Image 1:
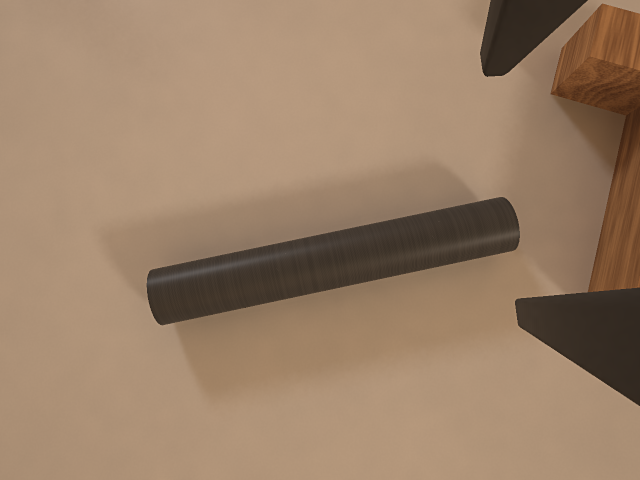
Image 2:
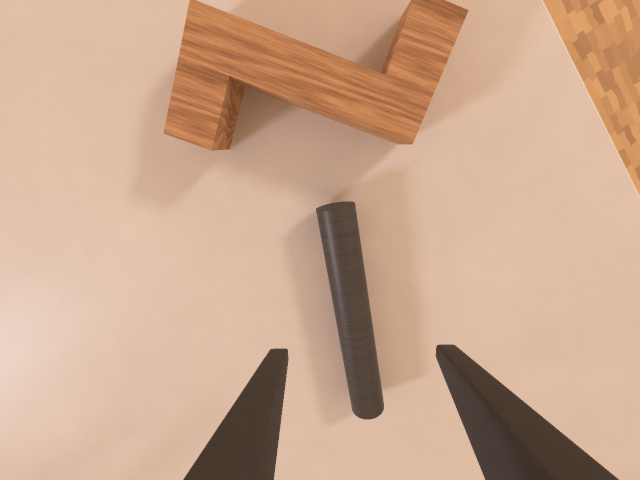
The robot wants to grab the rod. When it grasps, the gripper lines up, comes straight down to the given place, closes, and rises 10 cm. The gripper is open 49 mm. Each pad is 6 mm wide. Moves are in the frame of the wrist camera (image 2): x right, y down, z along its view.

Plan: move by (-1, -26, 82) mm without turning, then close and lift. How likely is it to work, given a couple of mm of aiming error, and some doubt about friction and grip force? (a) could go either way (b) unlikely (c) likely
c

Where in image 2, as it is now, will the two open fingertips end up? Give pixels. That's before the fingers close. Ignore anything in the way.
(301, 260) and (384, 258)
